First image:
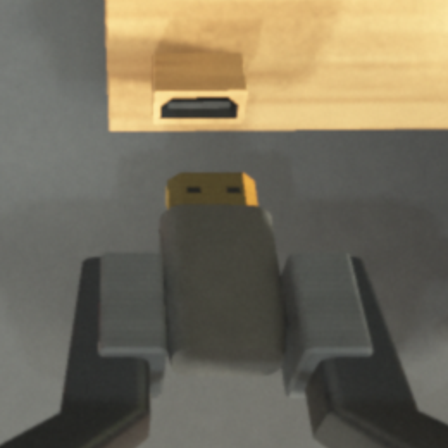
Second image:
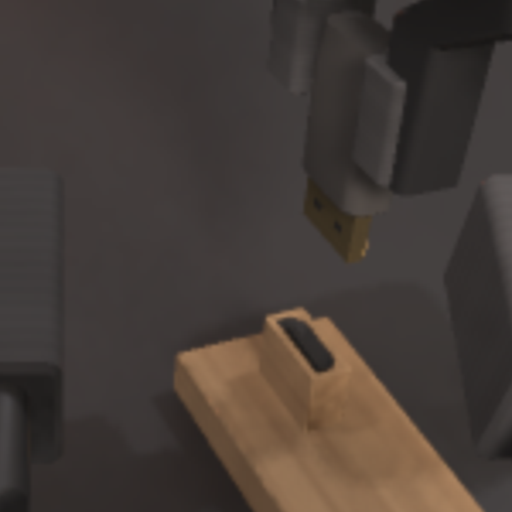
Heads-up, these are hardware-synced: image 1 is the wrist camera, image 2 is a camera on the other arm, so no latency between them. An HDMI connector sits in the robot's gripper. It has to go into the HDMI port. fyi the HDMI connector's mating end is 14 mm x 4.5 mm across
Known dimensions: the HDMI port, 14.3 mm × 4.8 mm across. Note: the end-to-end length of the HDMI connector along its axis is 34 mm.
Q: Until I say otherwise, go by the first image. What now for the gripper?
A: Move the HDMI connector 1 mm left and 2 mm to the far side. Then guide it straight in.
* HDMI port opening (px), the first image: (199, 108)
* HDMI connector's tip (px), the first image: (210, 181)
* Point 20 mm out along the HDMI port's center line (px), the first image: (206, 186)
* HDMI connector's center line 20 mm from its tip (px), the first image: (219, 278)
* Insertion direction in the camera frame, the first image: [0.01, -0.84, 0.55]
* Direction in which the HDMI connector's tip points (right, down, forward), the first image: [0.01, -0.83, 0.56]
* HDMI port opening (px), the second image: (308, 343)
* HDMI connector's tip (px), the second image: (336, 236)
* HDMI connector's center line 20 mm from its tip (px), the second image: (355, 122)
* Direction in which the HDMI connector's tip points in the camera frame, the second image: [-0.02, 0.78, 0.63]
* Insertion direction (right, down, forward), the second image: [-0.01, 0.77, 0.63]
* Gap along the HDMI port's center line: 21 mm
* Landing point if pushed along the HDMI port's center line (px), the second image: (319, 341)
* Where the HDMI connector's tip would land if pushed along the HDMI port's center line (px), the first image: (201, 99)
